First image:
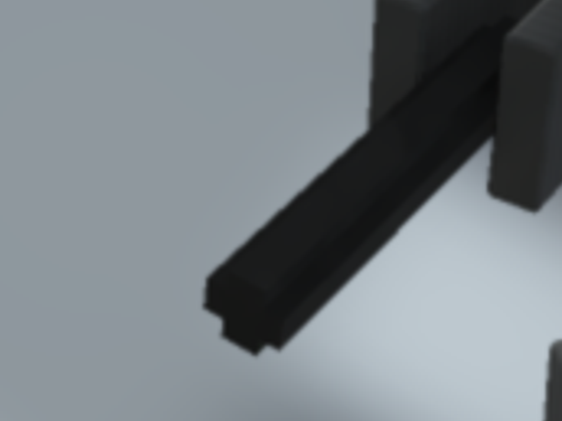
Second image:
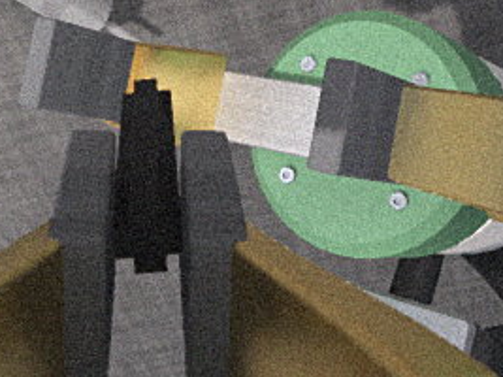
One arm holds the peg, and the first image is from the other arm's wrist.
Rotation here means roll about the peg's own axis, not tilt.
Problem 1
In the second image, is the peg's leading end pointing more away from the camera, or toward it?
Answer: Away

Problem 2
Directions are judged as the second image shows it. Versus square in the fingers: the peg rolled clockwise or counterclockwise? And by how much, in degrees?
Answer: 6.1° counterclockwise
